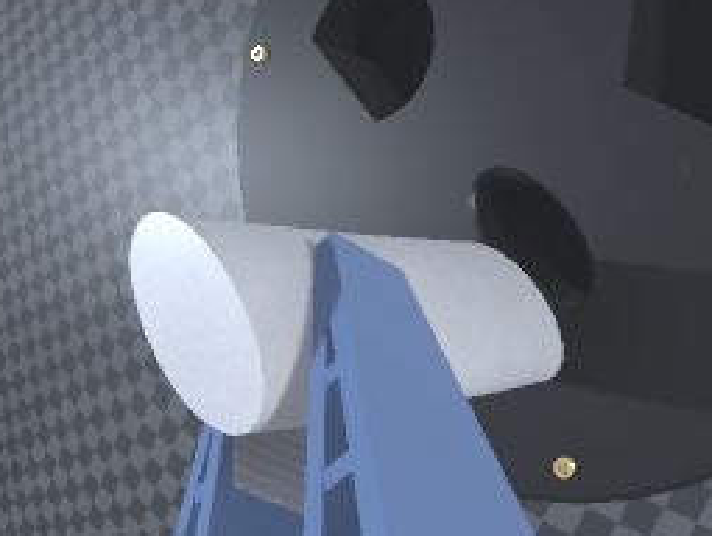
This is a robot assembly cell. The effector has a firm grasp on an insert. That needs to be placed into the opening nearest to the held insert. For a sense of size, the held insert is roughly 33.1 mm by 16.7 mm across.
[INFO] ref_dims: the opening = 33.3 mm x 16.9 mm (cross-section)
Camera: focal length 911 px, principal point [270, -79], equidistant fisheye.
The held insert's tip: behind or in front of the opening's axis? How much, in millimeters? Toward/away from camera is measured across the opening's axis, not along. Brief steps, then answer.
Leading end at [502, 310], opening at [529, 236]
Gap along the axis ≈ 4.2 mm
Pushed straight in, it lands at [512, 310]
Its miss has a component of 14.8 px away from the viewer
Scale that way ≈ 4.6 px/mm
Offset = 14.8 / 4.6 = 3.2 mm
Final answer: behind, 3.2 mm
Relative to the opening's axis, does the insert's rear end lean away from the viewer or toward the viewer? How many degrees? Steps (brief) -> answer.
If it were straight, the insert would be seen about 29° from end-on
It's seen about 29° from end-on
Its rear end leans 29 - 29 = 0°
Final answer: 0°
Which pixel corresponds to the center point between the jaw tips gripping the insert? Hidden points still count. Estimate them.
[311, 309]
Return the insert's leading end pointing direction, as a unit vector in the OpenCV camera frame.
[0.68, 0.31, 0.67]
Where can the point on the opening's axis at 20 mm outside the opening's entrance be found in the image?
[478, 232]
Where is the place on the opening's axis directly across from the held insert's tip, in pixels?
[519, 236]
